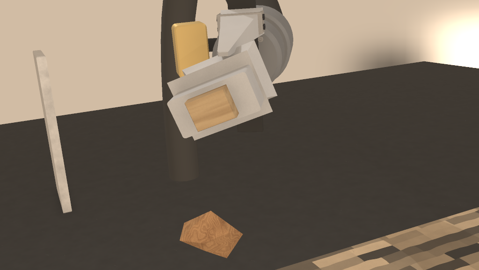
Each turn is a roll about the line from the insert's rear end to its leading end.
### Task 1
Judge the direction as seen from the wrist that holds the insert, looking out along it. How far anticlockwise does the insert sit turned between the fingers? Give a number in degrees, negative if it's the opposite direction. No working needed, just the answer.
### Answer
-19

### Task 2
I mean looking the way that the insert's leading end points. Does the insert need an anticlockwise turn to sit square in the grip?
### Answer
Yes
